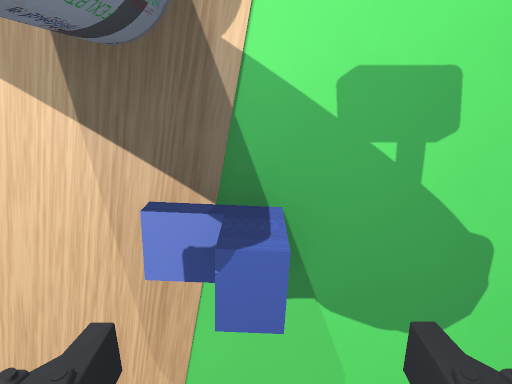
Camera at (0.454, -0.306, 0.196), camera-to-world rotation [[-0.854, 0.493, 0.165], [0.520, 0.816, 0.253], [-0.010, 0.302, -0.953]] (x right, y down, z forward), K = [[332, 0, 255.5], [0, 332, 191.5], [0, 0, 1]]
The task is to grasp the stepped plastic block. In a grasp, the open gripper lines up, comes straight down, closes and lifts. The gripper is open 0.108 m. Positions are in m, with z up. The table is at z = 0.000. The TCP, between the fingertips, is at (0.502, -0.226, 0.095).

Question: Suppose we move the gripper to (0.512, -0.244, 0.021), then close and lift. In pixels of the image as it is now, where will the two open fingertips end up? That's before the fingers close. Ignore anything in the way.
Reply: (137, 238) and (323, 237)

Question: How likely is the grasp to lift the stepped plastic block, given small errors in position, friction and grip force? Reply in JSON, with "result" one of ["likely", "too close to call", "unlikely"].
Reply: {"result": "likely"}

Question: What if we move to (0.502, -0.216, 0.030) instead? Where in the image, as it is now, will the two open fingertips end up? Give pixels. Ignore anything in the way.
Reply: (175, 275) and (365, 274)

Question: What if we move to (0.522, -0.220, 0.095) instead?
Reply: (87, 379) and (363, 379)

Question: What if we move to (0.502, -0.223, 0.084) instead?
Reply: (134, 333) and (398, 332)

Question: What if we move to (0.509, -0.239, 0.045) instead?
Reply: (129, 263) and (341, 262)
